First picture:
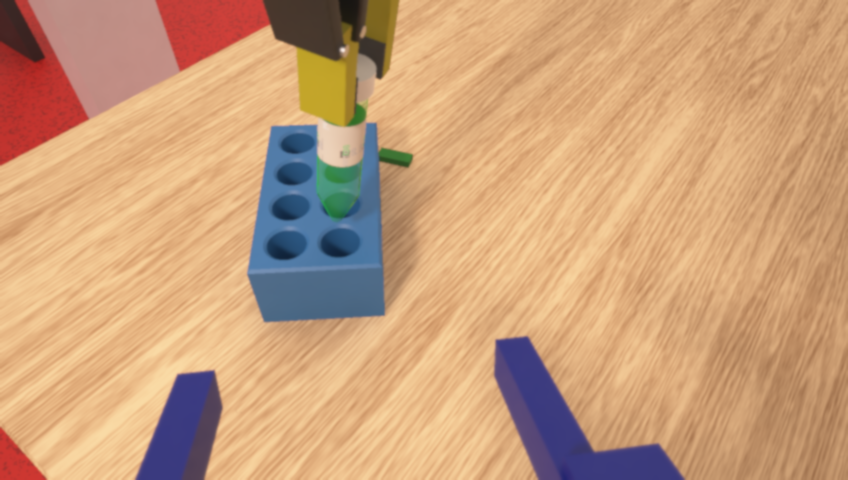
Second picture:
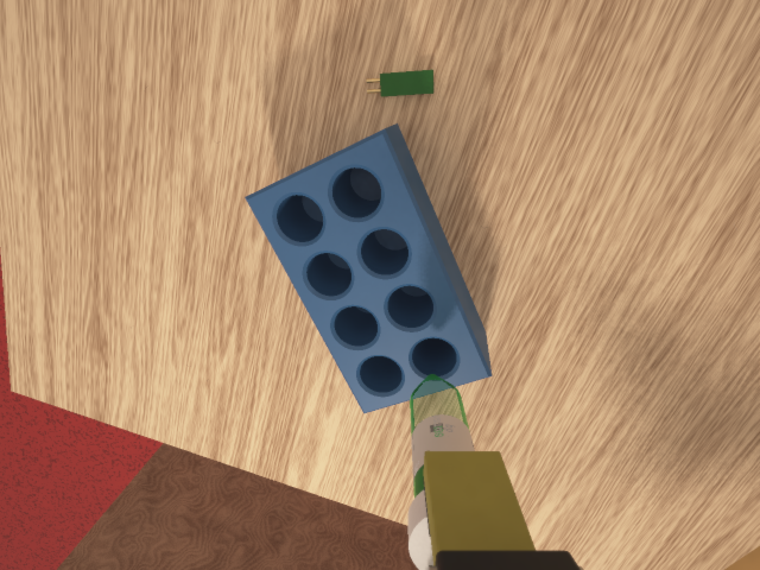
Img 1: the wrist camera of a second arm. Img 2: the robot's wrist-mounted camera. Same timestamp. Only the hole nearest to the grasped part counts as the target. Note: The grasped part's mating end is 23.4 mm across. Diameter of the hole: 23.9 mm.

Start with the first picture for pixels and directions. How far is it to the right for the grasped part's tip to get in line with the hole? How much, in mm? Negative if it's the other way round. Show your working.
Tip at x=336, y=218, hole at x=340, y=240
Gap along the axis ≈ 18.8 mm
Pushed straight in, it lands at x=339, y=240
Its miss has a component of 0.2 px to the left
Scale that way ≈ 1.68 px/mm
Offset = 0.2 / 1.68 = 0.1 mm
Answer: 0.1
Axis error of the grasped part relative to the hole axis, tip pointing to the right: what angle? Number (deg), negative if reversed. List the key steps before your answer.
Tip at x=336, y=218
50 mm back along its center line: x=340, y=149
If it were straight, that would be at x=326, y=150
The difference has a component of 13.7 px to the right
At about 1.97 px/mm, that's 13.7 / 1.97 = 7.0 mm
Its tail end leans asin(7.0 / 50) = 8° that way, so its tip points to the left
Answer: -8
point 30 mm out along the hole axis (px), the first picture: x=334, y=205
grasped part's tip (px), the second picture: x=432, y=379
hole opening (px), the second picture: x=434, y=359
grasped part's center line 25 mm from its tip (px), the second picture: x=436, y=407
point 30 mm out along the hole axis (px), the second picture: x=431, y=392
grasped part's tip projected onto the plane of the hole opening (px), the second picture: x=433, y=359
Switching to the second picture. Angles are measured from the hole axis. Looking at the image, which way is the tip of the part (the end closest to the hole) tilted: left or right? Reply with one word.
left
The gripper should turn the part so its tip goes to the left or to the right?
So the tip goes to the right.
